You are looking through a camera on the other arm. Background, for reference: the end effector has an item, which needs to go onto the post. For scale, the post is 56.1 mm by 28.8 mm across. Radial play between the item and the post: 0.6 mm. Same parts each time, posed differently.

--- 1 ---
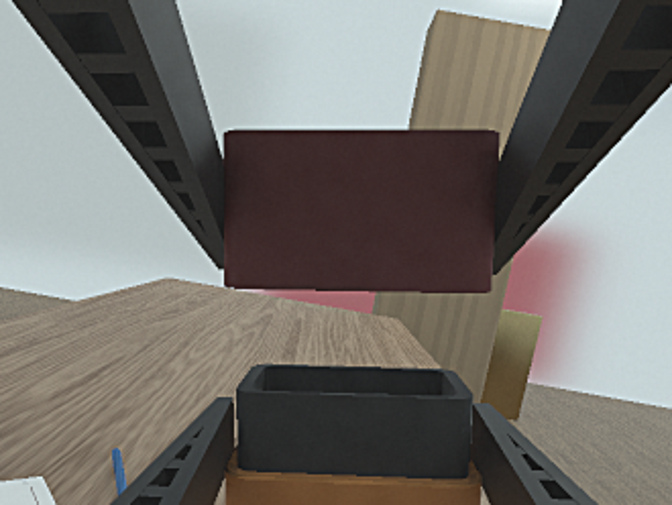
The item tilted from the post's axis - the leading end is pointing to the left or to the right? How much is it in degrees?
0 deg
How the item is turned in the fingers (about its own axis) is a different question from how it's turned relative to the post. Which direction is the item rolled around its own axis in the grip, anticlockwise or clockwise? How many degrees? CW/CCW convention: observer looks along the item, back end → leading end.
0 deg

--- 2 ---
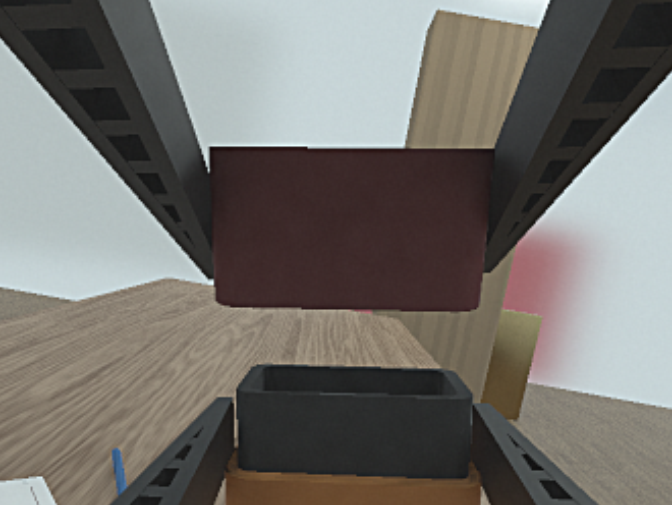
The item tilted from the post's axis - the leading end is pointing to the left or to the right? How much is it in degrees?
0 deg
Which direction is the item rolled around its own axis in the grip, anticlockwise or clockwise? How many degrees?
0 deg

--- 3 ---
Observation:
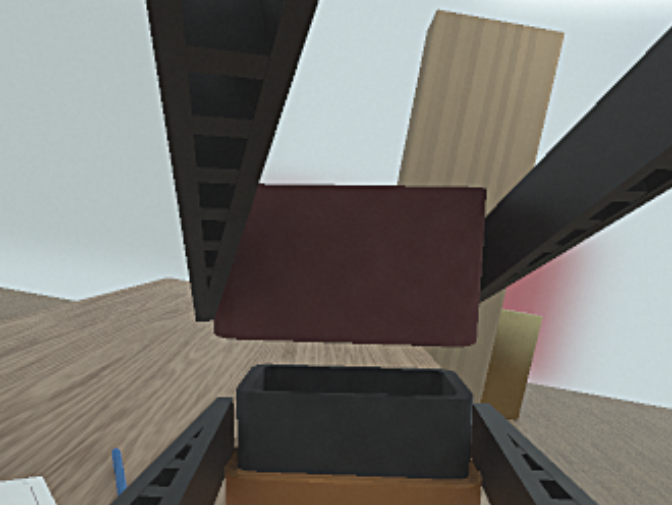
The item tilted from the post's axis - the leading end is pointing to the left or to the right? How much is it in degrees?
0 deg
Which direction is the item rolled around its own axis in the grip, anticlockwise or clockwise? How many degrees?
clockwise, 23 deg

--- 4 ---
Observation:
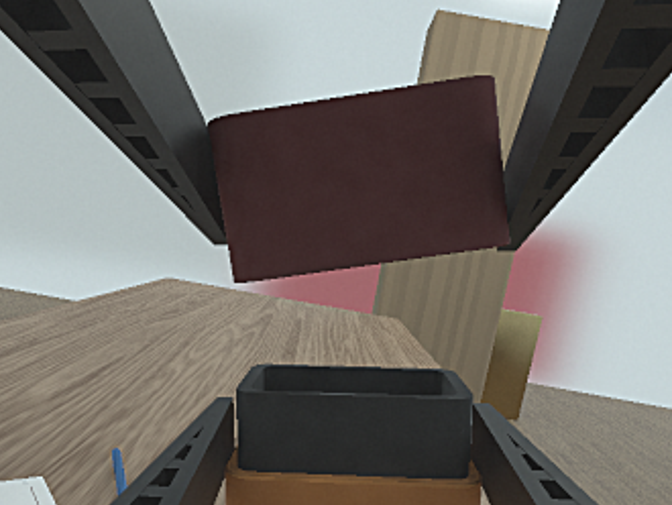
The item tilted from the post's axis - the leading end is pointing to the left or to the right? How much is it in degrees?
right, 9 deg
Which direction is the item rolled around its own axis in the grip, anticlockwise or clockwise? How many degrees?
anticlockwise, 8 deg
